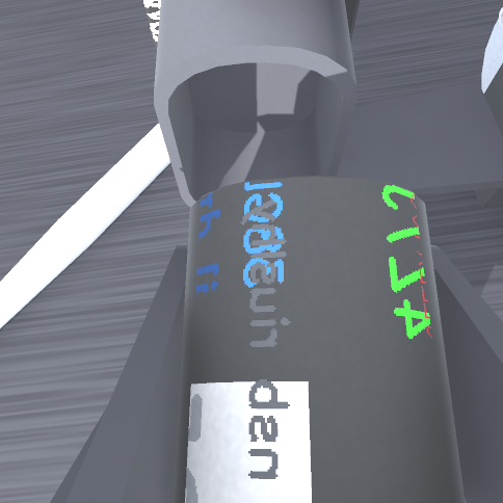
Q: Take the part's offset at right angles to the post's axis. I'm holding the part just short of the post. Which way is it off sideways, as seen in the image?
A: Right.

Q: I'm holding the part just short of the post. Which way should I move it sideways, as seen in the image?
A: Left.

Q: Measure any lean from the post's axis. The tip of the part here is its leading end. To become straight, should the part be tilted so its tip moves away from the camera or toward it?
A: It should be tilted so its tip moves away from the camera.

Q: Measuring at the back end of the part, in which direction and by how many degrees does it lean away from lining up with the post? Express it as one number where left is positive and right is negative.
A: +2.0°

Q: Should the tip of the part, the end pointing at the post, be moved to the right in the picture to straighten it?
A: No

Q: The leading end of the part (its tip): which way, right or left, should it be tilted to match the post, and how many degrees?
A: Left, 2.0°

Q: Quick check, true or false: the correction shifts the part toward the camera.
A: True
